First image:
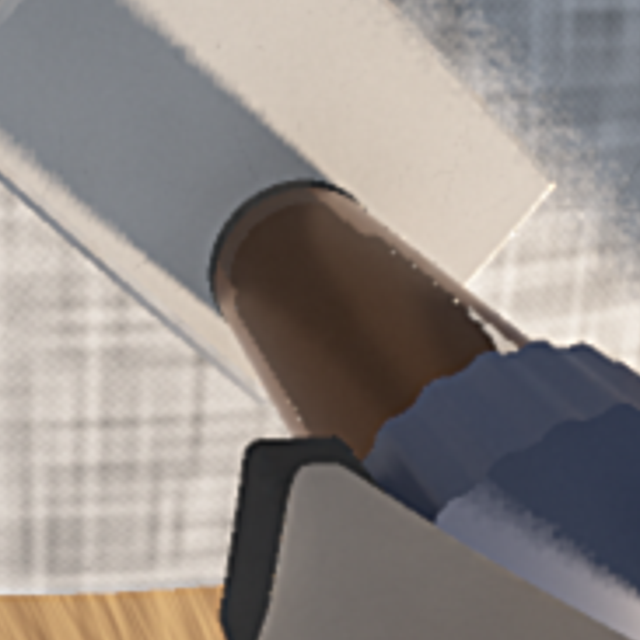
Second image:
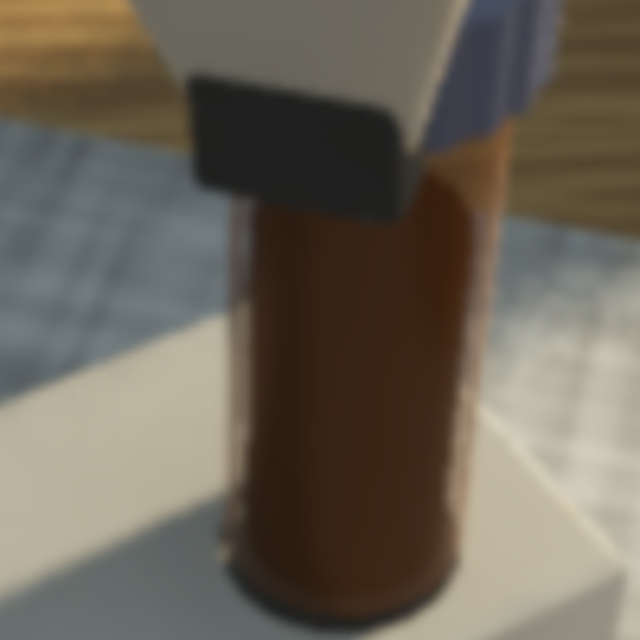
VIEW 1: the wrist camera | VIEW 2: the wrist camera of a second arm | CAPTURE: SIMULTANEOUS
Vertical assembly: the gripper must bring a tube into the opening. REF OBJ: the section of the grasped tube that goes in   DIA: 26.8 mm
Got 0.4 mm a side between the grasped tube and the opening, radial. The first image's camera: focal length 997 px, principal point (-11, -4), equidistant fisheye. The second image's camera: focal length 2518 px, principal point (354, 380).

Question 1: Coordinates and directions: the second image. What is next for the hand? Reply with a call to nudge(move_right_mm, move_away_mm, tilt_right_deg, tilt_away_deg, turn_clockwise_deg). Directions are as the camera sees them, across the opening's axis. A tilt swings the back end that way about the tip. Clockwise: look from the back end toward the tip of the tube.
nudge(-0.4, -0.1, 0, 0, 0)
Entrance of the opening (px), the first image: (296, 266)
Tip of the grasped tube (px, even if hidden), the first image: (299, 271)
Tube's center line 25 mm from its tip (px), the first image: (351, 331)
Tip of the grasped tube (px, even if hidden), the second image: (344, 529)
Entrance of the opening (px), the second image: (340, 538)
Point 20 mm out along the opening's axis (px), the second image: (347, 417)
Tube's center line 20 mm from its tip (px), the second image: (351, 407)
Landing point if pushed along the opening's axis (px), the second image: (343, 538)
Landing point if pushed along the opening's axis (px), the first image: (297, 268)
